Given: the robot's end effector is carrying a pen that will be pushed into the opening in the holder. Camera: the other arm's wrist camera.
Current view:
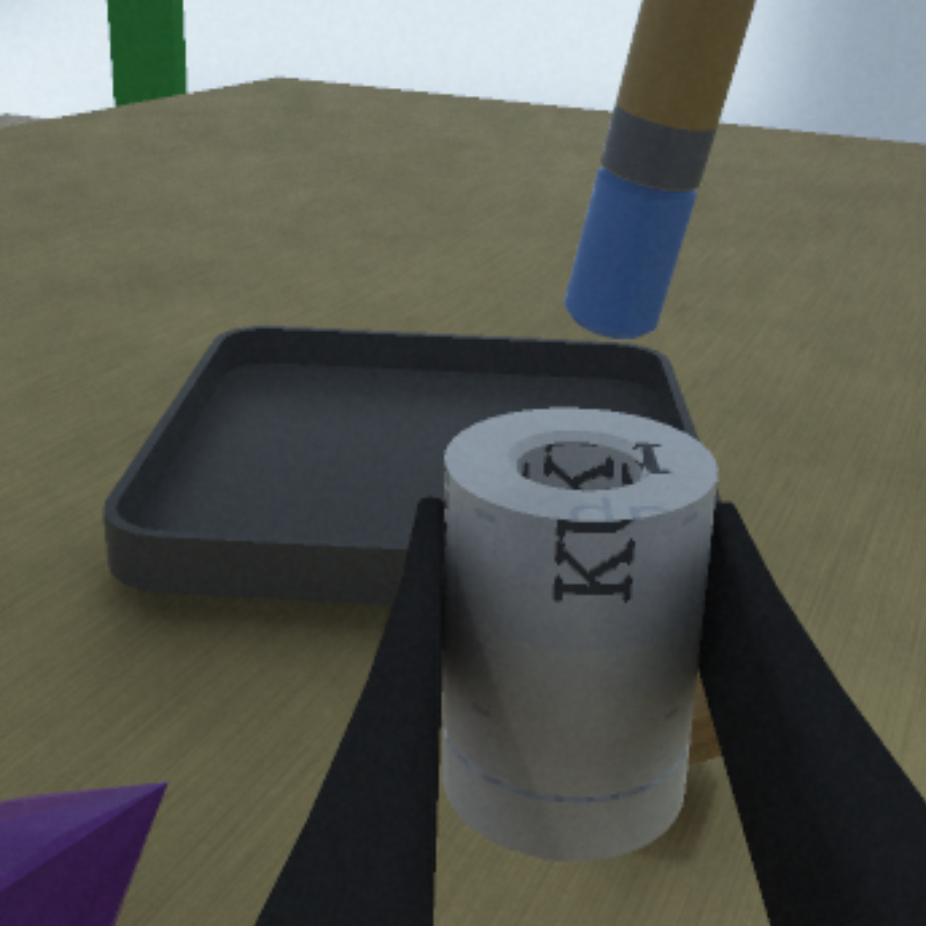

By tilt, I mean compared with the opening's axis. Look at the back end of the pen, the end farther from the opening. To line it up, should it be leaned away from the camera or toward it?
Away
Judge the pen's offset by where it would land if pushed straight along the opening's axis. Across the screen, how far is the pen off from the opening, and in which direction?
2 mm to the right
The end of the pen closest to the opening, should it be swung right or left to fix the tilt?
It should be swung right.
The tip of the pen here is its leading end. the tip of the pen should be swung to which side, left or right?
right
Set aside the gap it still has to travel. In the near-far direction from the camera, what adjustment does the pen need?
Move it nearer the camera.
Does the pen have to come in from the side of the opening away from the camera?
Yes
